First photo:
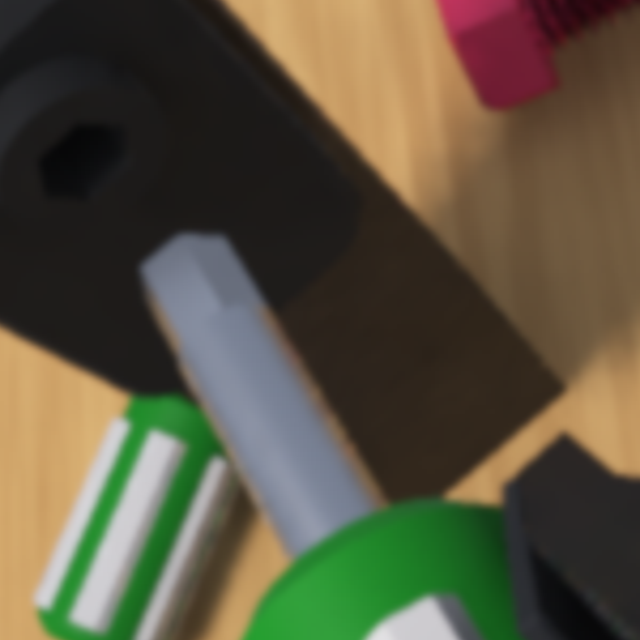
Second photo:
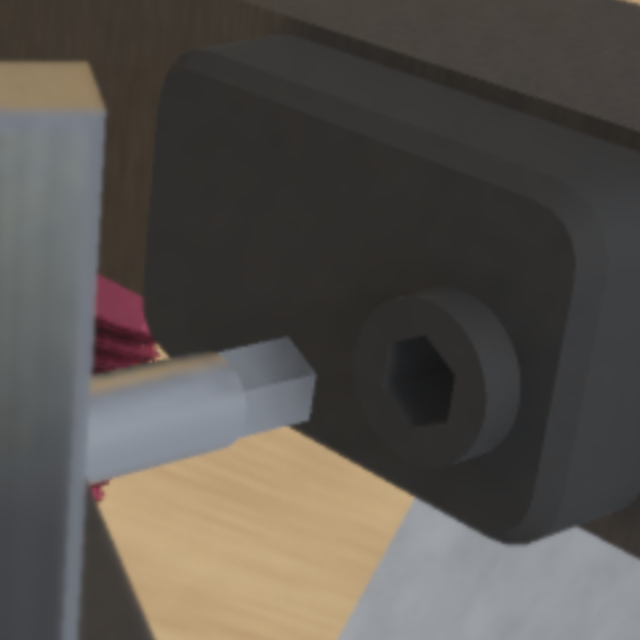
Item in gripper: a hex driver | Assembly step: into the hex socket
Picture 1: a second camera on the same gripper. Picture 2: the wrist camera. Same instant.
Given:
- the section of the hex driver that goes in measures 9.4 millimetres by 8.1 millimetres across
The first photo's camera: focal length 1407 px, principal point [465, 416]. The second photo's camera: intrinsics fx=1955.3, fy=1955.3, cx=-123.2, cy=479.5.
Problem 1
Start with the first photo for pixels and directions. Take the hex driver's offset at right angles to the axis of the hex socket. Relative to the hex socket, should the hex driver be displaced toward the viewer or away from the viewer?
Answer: Toward the viewer
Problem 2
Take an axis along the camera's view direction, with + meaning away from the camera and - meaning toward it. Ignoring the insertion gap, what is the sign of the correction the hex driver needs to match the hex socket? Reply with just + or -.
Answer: -
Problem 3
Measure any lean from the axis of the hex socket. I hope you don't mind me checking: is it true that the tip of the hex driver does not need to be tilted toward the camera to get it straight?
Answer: No
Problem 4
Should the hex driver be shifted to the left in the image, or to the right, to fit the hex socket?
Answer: It should be shifted to the left.
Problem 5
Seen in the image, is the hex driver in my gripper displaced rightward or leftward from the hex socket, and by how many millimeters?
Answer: Rightward, 1.8 mm
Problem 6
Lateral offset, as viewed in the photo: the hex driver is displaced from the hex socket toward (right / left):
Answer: Right
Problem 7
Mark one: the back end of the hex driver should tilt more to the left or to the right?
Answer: right
